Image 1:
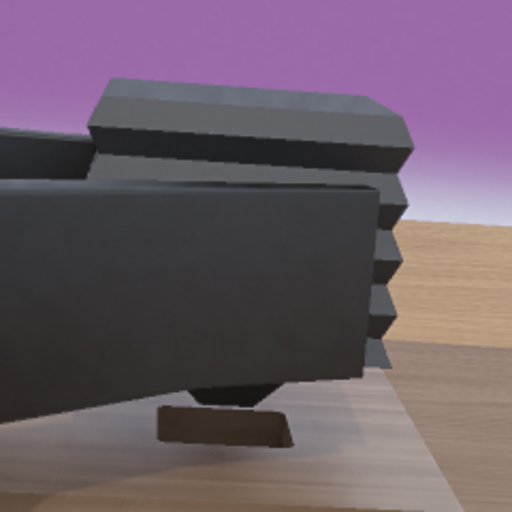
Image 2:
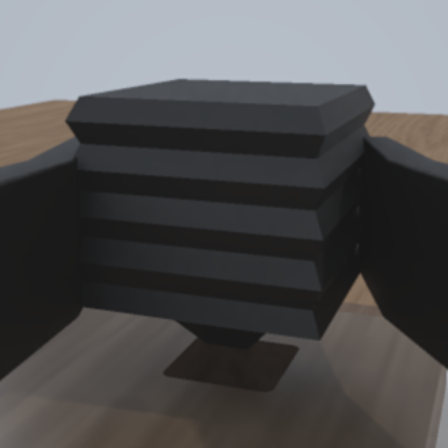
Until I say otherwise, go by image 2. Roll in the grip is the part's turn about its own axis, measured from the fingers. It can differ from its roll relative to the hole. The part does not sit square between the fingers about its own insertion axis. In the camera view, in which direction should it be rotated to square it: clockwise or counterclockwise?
Counterclockwise
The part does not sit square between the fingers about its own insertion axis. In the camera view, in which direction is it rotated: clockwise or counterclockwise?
Clockwise
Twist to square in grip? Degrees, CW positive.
-19.3°
